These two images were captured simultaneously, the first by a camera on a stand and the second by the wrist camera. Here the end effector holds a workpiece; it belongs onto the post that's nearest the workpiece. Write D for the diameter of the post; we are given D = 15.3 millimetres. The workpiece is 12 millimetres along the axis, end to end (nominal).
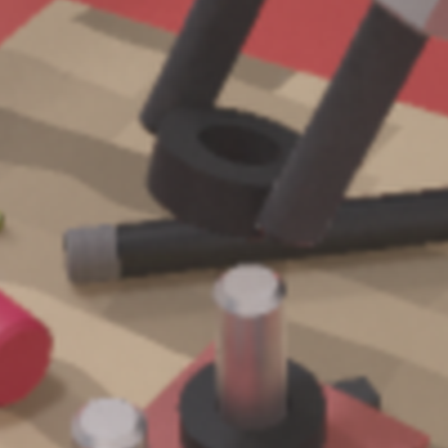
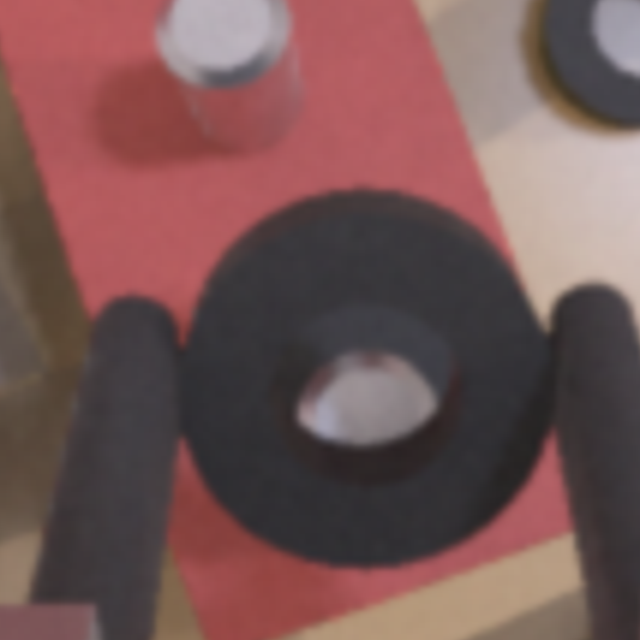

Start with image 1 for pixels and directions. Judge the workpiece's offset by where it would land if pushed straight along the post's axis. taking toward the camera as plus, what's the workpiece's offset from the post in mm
+3.5 mm
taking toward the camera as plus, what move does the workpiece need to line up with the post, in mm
-3.5 mm
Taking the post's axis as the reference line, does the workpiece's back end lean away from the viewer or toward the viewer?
away
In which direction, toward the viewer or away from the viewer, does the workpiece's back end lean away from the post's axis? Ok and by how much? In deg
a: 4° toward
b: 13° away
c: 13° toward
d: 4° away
b
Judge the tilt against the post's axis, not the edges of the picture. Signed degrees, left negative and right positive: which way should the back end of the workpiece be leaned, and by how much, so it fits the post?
-15°
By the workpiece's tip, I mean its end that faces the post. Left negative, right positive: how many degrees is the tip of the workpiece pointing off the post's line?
-15°
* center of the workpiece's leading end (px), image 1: (225, 197)
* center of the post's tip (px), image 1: (249, 283)
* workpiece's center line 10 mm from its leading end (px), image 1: (237, 152)
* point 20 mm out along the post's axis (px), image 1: (248, 210)
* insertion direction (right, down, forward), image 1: [0.10, 0.67, 0.73]
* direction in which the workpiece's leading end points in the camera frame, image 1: [-0.17, 0.80, 0.58]
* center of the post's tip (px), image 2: (367, 420)
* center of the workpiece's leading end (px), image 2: (362, 359)
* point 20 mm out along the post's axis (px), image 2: (367, 419)
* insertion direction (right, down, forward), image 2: [0.01, 0.17, 0.99]
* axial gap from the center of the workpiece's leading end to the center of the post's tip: 26.6 mm
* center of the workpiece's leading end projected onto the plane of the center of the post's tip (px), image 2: (363, 369)
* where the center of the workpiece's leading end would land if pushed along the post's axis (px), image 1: (228, 295)
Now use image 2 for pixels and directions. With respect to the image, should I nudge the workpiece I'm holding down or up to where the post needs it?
down
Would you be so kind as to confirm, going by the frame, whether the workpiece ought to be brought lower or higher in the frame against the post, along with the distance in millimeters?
Lower, 5.6 mm
